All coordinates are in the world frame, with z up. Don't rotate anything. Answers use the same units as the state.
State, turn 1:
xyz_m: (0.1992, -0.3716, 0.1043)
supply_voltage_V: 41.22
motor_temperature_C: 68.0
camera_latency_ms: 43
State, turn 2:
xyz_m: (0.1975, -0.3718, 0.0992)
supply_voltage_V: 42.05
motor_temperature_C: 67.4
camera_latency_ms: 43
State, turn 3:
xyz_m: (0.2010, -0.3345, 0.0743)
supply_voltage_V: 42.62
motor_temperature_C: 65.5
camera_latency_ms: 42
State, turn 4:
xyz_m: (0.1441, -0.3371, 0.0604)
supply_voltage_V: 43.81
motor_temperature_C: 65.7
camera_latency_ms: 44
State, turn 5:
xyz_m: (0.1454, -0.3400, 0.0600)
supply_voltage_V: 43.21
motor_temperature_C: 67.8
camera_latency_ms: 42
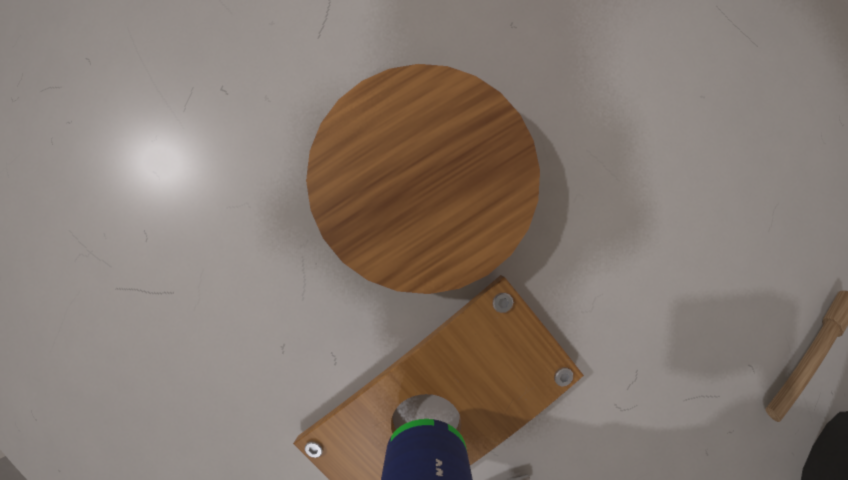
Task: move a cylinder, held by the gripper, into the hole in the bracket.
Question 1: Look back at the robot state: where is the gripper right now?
(0.1454, -0.3400, 0.0600)

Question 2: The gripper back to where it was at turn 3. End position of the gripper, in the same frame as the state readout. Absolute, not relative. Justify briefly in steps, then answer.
Now at (0.1454, -0.3400, 0.0600)
Move by (0.0556, 0.0055, 0.0143)
x: 0.1454 + 0.0556 = 0.2010
y: -0.3400 + 0.0055 = -0.3345
z: 0.0600 + 0.0143 = 0.0743
Final answer: (0.2010, -0.3345, 0.0743)

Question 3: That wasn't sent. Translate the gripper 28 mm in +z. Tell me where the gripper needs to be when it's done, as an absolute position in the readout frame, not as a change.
(0.1454, -0.3400, 0.0880)
